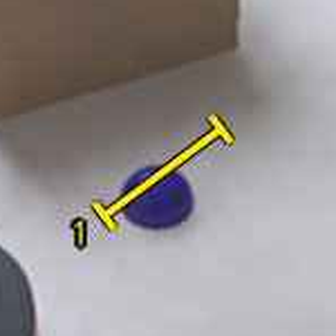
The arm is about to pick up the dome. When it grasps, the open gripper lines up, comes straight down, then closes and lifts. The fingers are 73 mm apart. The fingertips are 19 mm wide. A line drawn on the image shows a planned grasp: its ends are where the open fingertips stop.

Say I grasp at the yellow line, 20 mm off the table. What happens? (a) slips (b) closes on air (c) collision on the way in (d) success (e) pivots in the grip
b
